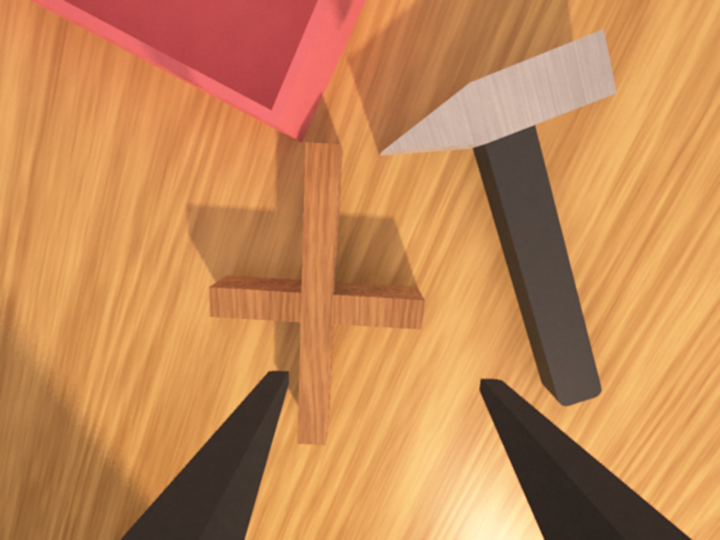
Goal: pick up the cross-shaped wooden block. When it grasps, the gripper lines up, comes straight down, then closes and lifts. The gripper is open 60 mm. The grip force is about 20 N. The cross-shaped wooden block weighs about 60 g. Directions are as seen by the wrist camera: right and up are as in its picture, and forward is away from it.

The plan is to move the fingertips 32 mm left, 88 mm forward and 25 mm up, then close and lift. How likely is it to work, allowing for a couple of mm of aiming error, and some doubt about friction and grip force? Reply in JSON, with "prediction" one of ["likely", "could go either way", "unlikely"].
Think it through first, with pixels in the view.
Open fingertips: [261, 286] and [370, 290]
Their height above the table: 7 mm
Way in: a finger hits the cross-shaped wooden block at [243, 298].
Answer: {"prediction": "unlikely"}
